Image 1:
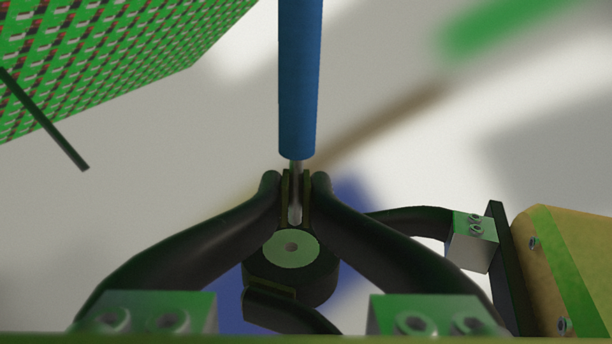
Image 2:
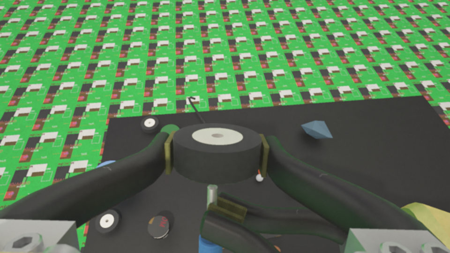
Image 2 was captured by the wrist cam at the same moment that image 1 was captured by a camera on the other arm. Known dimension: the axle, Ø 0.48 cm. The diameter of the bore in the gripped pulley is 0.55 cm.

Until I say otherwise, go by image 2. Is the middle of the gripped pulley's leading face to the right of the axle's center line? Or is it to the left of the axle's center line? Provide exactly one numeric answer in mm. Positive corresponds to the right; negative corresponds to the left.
+1.5
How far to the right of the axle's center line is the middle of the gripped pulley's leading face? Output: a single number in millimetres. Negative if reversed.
+1.5
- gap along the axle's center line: 10.7 mm
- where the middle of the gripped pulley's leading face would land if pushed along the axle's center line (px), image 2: (215, 184)
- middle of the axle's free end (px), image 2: (212, 185)
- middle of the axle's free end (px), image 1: (294, 223)
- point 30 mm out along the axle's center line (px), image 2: (214, 124)
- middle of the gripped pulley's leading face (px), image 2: (216, 164)
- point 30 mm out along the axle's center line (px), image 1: (293, 280)
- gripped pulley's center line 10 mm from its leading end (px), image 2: (217, 143)
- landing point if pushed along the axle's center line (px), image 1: (291, 224)
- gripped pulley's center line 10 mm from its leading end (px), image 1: (290, 265)
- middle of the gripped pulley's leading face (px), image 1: (290, 246)
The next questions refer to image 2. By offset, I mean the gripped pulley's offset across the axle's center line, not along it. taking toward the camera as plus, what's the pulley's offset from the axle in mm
-0.9 mm
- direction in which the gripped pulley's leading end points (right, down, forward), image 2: [-0.04, 0.95, 0.30]
